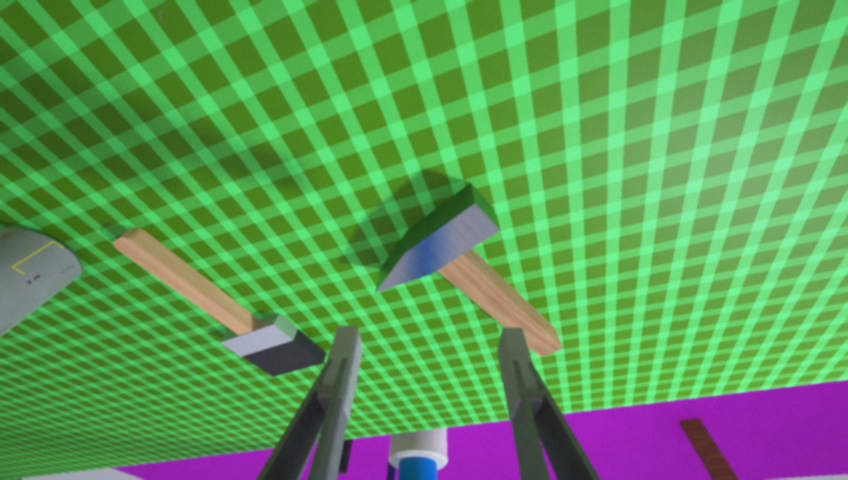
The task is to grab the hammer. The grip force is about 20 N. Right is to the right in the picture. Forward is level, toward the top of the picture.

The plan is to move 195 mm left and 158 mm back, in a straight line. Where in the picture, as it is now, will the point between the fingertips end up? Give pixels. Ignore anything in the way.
[180, 452]

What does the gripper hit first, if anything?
Nothing

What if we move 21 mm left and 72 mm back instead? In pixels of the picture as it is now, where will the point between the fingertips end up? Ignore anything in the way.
[394, 408]

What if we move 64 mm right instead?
[569, 341]

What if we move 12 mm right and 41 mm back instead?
[450, 383]

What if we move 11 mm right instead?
[453, 339]

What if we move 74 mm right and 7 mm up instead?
[597, 356]

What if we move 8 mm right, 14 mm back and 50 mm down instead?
[442, 282]

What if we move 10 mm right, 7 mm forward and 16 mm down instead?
[449, 303]

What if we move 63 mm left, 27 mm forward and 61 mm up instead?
[182, 478]
